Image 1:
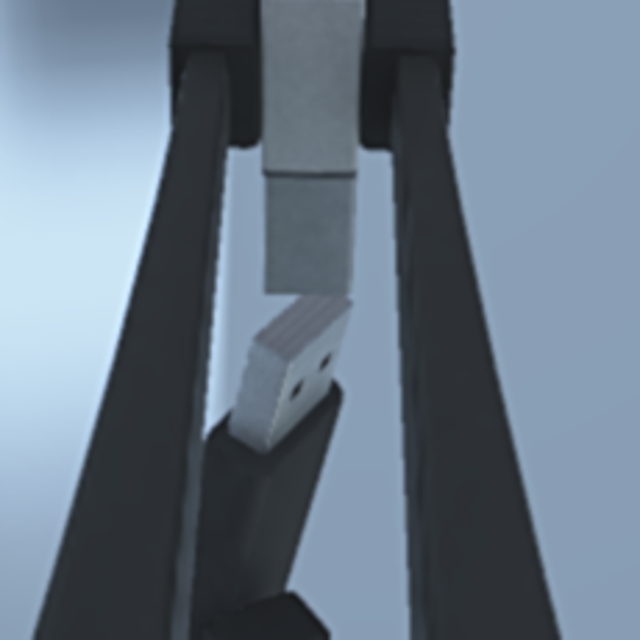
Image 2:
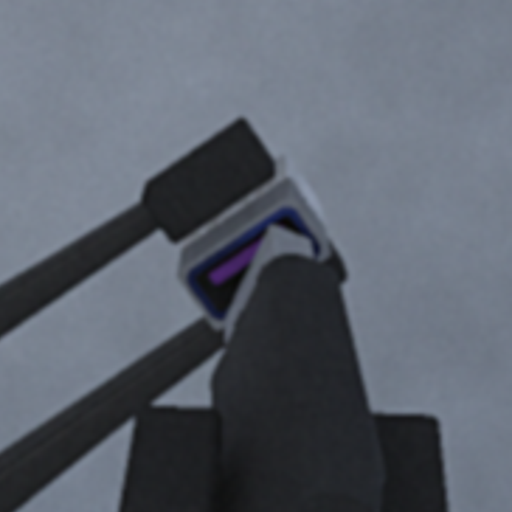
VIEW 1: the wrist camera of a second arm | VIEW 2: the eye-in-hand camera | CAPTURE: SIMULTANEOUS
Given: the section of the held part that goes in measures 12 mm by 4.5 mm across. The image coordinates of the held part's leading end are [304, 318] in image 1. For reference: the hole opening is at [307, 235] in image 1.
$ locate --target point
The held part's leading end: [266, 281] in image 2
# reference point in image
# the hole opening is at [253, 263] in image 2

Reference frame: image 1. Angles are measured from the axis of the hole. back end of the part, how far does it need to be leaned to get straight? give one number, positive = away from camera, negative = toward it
+4°
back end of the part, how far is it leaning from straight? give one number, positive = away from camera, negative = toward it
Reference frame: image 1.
-4°
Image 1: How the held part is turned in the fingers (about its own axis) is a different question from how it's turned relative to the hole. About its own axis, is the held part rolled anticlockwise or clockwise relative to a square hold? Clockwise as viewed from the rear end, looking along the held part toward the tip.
clockwise
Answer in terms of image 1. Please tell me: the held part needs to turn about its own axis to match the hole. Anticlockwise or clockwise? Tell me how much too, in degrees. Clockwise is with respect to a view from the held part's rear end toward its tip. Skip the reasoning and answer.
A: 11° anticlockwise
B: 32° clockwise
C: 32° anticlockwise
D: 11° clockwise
B
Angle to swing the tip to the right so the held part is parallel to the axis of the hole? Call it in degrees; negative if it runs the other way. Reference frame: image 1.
-11
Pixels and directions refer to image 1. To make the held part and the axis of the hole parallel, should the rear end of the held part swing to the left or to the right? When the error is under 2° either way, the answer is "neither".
right
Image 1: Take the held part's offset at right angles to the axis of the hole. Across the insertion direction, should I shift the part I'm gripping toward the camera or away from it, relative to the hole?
I should shift it toward the camera.
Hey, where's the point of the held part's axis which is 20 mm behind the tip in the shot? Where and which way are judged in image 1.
[261, 470]
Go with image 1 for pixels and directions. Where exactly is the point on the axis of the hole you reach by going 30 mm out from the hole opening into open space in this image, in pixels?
[302, 462]
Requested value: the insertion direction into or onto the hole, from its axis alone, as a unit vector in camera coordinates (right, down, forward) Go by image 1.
[0.03, -0.85, -0.53]
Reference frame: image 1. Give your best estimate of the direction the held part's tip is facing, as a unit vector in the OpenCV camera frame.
[0.23, -0.86, -0.45]
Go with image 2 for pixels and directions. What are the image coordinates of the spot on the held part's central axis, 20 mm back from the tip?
[279, 372]
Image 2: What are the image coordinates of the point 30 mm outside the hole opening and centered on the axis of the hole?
[254, 333]
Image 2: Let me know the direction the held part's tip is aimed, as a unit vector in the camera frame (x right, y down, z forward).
[-0.10, -0.46, 0.88]
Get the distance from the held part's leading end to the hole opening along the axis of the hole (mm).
12
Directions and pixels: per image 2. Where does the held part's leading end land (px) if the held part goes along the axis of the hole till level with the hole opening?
[265, 257]
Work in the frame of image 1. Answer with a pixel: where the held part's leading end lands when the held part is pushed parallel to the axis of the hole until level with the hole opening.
[306, 224]
